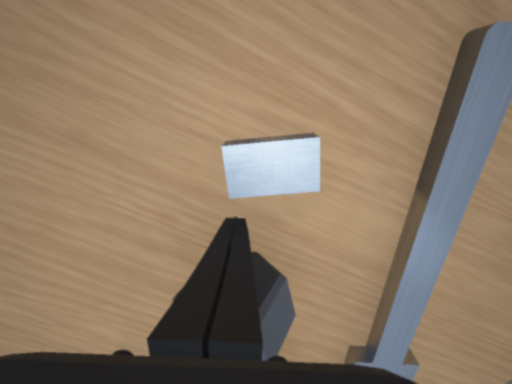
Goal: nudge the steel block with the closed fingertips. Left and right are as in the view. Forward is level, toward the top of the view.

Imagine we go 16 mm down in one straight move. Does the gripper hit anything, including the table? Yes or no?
Yes
